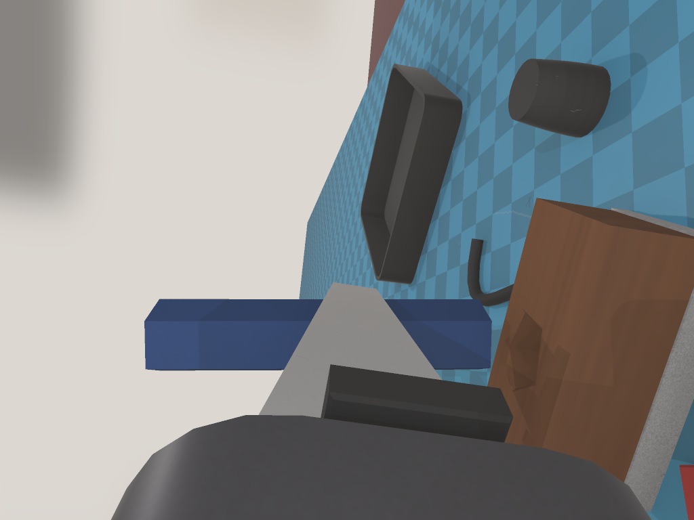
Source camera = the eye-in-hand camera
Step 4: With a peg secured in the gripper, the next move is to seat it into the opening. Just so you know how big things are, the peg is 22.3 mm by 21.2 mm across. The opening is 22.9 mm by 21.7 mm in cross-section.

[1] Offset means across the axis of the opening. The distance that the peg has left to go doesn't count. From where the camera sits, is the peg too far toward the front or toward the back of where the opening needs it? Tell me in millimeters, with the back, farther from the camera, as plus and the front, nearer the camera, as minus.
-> +7.2 mm
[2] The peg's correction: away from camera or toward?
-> Toward the camera.
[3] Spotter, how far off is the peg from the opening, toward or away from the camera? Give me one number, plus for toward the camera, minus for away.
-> -7.2 mm
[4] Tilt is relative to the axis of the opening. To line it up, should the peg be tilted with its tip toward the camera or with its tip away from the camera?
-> Tilt it 3.2° with its tip away from the camera.
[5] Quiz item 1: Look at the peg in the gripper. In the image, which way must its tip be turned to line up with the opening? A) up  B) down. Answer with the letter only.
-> B
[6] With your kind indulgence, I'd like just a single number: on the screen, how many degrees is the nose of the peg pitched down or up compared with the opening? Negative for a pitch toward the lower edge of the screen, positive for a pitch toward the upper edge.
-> +8.0°
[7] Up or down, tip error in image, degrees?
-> Up 8.0°
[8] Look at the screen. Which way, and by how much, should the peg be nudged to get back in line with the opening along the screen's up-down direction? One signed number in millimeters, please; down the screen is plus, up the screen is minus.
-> +2.6 mm
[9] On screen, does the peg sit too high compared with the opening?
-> Yes
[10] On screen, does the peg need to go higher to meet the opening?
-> No
